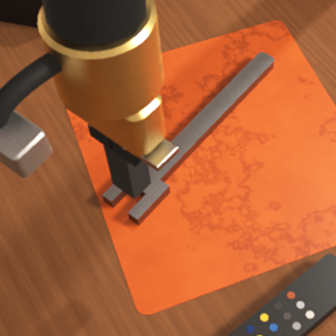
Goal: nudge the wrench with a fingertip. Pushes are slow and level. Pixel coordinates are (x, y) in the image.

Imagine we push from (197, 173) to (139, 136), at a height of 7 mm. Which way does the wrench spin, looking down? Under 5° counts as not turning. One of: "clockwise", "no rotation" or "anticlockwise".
clockwise
